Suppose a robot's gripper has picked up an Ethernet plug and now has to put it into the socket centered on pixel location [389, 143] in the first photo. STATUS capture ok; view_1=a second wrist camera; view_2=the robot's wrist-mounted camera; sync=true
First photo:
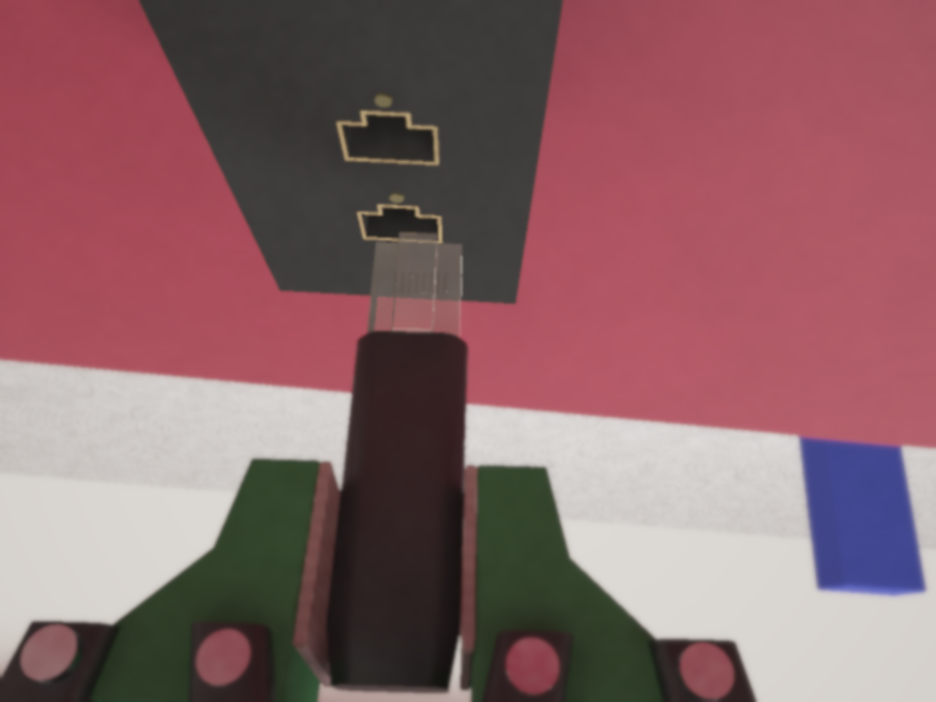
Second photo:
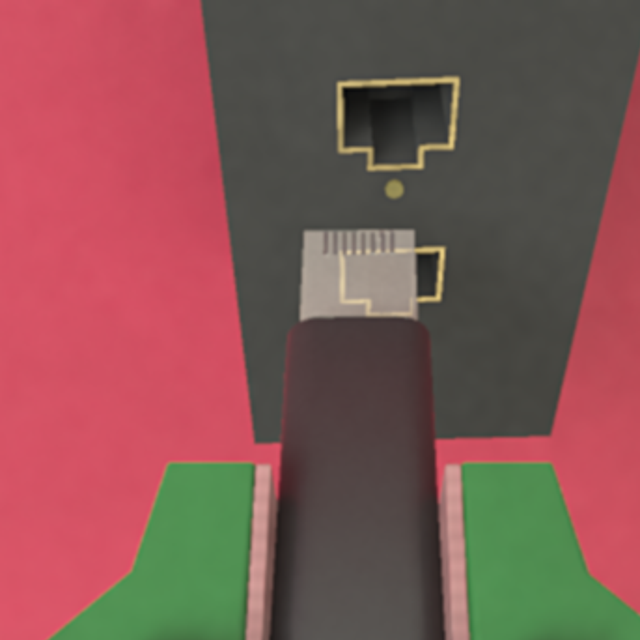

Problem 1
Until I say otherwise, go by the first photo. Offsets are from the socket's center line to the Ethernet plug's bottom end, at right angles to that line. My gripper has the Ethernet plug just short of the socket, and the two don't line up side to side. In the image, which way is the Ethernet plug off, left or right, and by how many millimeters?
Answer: Right, 6 mm
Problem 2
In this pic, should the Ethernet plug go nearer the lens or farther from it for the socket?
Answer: Nearer
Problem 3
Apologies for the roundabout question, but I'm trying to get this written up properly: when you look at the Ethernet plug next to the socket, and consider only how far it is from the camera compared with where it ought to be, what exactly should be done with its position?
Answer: Move it closer to the camera
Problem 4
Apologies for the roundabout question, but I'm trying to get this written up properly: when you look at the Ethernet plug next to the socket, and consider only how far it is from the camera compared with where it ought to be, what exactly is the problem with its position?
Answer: It's too far from the camera
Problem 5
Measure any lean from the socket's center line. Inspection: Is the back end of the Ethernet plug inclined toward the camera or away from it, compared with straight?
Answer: The back end is inclined 6° toward the camera.
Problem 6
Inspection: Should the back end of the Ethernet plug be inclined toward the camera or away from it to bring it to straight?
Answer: The back end should be inclined 6° away from the camera.
